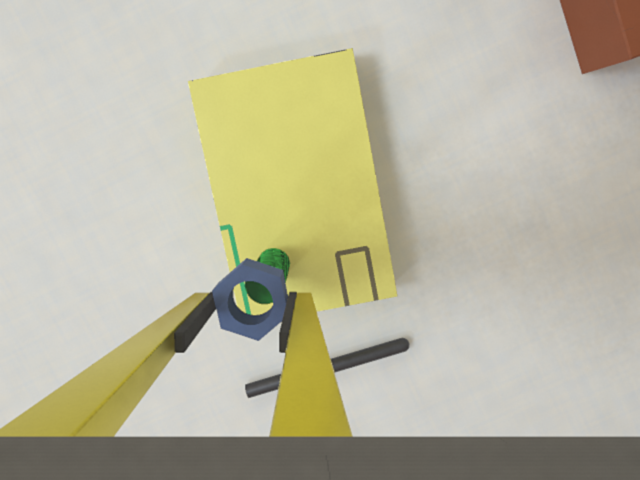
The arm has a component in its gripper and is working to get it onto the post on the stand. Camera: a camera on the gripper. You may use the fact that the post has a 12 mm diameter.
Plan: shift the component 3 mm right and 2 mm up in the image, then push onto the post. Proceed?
Yes. It's already straight, so go ahead.
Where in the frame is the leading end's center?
(254, 294)
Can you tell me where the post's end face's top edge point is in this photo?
(264, 267)
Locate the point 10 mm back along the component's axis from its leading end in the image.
(250, 303)
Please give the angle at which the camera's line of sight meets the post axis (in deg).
14°
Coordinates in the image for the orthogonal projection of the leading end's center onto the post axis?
(263, 287)
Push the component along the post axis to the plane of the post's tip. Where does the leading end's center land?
(255, 292)
